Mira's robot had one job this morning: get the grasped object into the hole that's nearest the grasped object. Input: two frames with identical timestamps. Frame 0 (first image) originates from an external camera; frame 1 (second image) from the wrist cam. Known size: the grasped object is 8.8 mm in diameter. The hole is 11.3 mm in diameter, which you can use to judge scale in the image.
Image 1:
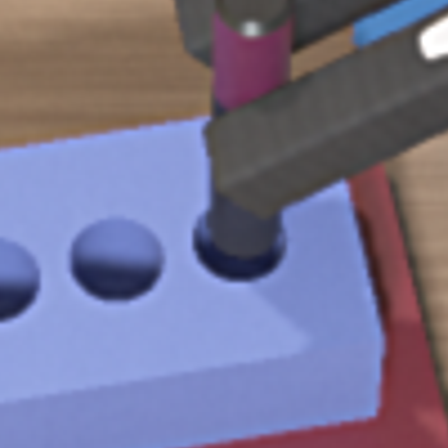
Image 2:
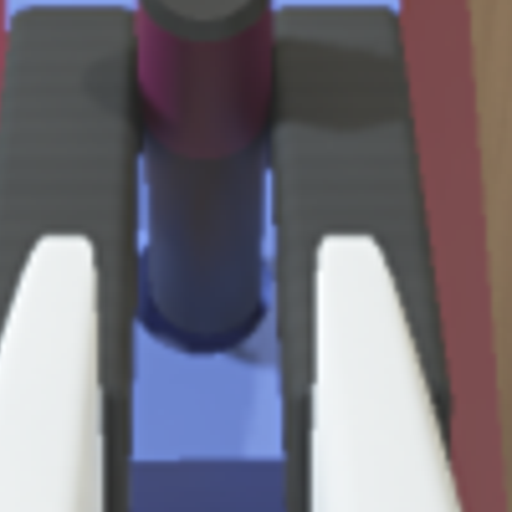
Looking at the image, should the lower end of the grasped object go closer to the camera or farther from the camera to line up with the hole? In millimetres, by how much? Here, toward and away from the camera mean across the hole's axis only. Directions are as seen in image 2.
farther, 0.6 mm
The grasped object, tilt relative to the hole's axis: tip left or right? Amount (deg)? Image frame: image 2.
left, 0.4°
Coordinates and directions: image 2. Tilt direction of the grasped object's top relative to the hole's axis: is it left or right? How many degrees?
right, 0.4°
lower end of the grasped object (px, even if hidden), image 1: (244, 228)
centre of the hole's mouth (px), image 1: (239, 240)
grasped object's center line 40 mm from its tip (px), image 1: (252, 52)
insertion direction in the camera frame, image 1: [0.01, 0.58, 0.81]
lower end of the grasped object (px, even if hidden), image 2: (206, 284)
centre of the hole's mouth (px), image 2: (200, 287)
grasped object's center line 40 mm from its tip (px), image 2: (205, 54)
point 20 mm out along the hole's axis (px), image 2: (197, 182)
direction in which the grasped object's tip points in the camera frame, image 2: [0.00, 0.54, 0.84]
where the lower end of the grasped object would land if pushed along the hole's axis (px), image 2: (206, 294)
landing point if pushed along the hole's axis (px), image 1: (243, 235)
